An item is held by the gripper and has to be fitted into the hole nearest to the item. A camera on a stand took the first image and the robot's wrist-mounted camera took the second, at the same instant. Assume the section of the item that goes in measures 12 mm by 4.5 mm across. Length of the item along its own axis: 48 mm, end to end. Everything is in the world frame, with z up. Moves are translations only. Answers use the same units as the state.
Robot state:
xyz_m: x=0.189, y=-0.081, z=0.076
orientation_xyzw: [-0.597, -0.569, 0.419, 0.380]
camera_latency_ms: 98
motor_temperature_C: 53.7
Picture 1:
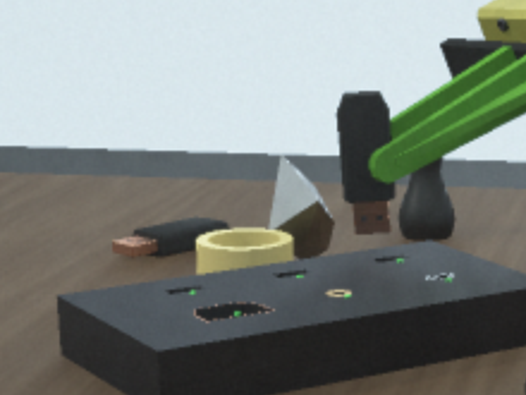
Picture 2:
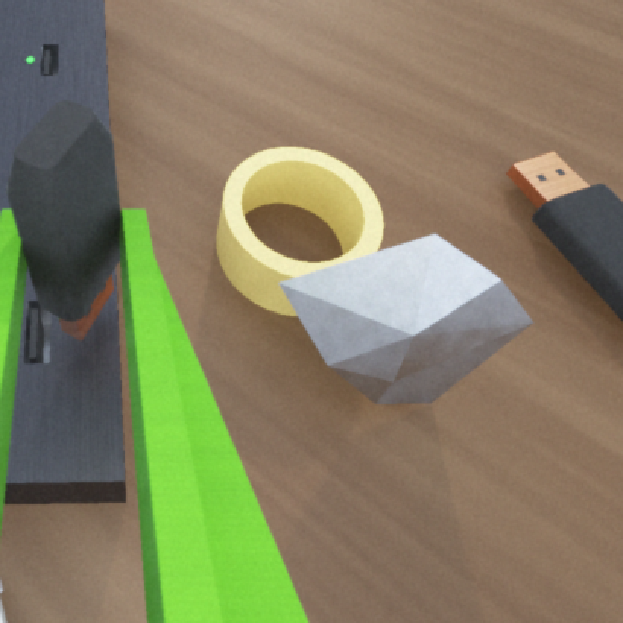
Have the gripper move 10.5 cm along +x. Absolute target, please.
x=0.294, y=-0.081, z=0.076
